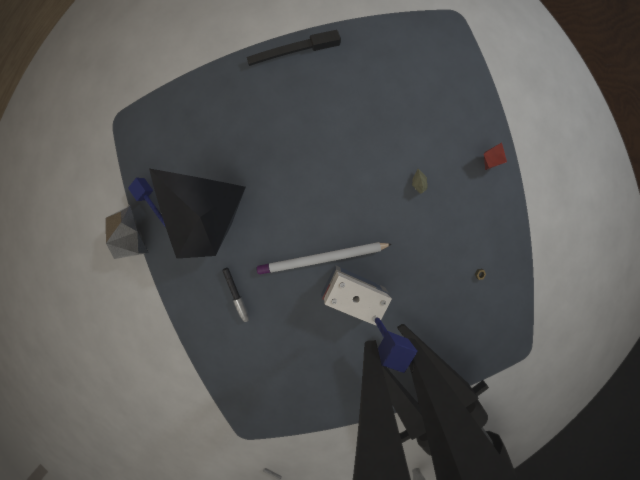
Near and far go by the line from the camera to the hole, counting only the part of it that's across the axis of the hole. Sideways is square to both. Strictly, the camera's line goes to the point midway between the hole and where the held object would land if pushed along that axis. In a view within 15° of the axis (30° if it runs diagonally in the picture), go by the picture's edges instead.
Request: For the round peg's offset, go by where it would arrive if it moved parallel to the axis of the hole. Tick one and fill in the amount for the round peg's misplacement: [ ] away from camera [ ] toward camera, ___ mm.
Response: Away from camera, 14 mm
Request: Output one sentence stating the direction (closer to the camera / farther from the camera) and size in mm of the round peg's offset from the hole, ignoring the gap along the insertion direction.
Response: The round peg is 14 mm farther from the camera.
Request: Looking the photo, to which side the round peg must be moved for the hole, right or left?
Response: Left
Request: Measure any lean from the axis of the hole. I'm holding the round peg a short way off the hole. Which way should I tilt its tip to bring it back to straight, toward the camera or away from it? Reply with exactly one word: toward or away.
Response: toward
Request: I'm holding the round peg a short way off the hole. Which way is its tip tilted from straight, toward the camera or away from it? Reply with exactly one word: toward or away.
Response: away
